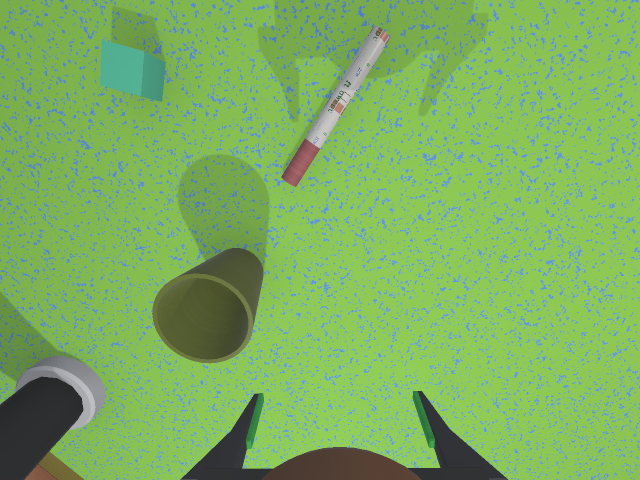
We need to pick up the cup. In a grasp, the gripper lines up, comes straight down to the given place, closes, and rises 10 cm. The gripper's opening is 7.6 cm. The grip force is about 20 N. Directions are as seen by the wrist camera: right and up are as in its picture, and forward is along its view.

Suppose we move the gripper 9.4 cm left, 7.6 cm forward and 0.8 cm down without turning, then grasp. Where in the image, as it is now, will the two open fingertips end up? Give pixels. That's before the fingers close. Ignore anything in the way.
[159, 356] and [257, 354]

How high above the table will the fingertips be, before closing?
9.5 cm

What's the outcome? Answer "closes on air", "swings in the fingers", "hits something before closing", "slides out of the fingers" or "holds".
closes on air

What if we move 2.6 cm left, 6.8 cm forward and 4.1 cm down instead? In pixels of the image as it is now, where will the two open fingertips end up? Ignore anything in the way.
[245, 404] and [349, 403]

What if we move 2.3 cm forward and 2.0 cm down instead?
[271, 411] and [400, 409]
